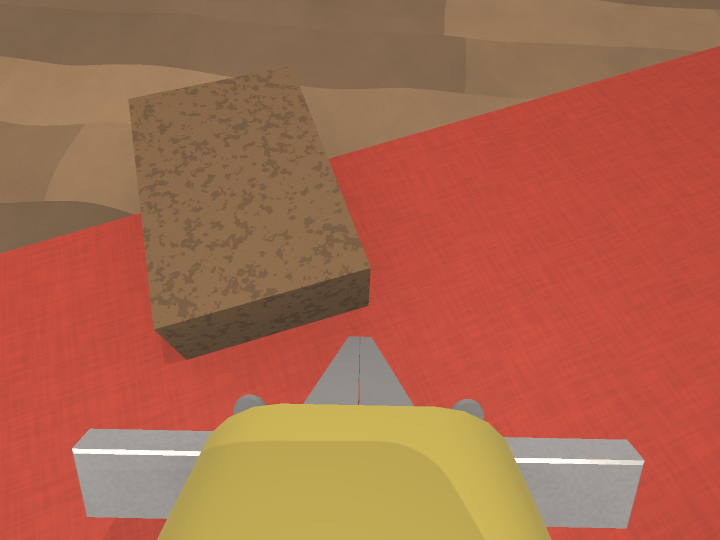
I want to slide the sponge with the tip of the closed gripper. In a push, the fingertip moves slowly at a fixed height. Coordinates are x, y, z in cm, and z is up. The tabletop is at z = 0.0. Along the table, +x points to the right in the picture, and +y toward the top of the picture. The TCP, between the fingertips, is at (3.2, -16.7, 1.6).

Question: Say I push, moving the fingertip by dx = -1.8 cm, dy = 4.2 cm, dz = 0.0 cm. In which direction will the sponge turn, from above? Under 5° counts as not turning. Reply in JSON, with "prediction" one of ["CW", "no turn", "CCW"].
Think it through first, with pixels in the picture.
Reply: The push goes from (359, 346) to (302, 221).
In the picture, it goes mostly up.
The center of mass is at (244, 198). Projected to the push's height, it's at (241, 192).
The push's line passes right of the center of mass.
Pushing up, right of the center of mass, turns it counterclockwise.
Answer: {"prediction": "CCW"}

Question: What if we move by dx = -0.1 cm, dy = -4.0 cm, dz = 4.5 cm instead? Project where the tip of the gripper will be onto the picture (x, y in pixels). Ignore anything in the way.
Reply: (351, 506)
